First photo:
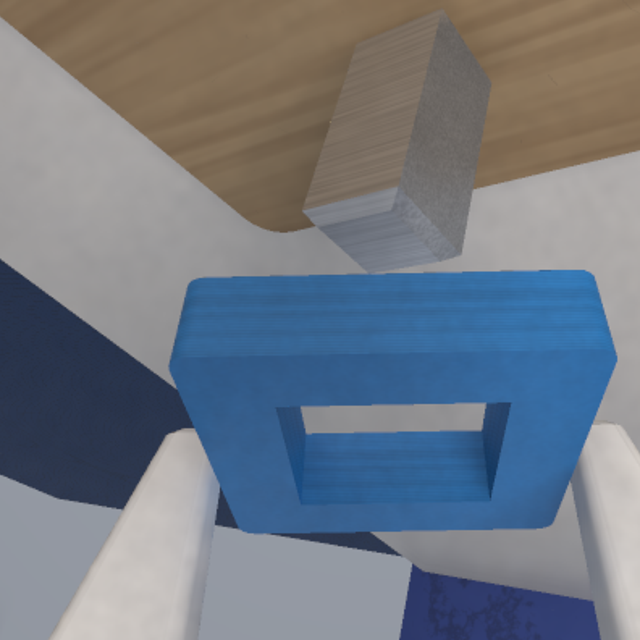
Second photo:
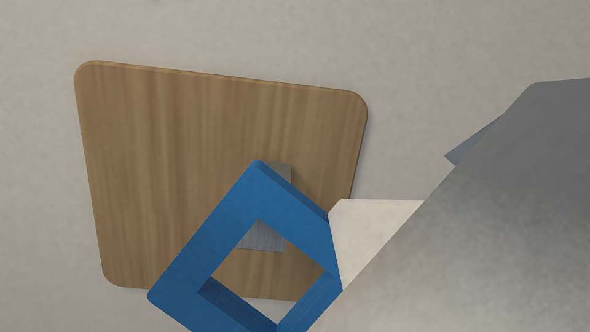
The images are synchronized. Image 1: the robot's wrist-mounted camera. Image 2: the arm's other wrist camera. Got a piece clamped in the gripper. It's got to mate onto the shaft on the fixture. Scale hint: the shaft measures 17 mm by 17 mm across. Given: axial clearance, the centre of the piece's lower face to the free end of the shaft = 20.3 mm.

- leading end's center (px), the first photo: (392, 384)
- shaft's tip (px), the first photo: (379, 244)
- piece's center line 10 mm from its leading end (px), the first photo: (394, 457)
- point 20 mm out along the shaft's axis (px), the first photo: (347, 372)
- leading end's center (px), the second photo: (270, 267)
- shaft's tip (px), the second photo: (261, 234)
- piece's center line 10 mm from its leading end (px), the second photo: (267, 285)
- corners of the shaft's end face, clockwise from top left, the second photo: (243, 216), (283, 220), (279, 251), (241, 248)
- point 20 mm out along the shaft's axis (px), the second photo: (256, 278)
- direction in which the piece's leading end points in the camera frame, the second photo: [0.00, -0.18, 0.98]
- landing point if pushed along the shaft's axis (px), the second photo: (273, 223)
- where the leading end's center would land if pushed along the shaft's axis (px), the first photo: (420, 251)
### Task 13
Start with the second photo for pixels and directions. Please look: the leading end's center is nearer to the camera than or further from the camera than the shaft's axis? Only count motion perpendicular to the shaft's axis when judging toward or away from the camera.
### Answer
nearer
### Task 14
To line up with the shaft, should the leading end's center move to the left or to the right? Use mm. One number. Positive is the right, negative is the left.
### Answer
-3.4
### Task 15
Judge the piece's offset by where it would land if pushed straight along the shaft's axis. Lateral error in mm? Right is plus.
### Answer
3.4 mm
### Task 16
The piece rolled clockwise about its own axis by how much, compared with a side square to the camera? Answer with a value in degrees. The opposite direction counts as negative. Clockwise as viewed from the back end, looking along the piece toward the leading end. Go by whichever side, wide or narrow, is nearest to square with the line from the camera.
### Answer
30
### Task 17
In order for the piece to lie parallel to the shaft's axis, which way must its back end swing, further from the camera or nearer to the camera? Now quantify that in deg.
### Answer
further, 16 degrees
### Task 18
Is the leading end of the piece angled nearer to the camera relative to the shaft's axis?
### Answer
no
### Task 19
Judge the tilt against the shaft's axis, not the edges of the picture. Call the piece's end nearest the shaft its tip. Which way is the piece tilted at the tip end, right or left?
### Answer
Right
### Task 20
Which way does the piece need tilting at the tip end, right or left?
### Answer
Left
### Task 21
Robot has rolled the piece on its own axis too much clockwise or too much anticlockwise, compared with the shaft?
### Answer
clockwise
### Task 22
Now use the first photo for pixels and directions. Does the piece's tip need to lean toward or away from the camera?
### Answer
It needs to lean toward the camera.
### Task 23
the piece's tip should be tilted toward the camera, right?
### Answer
yes
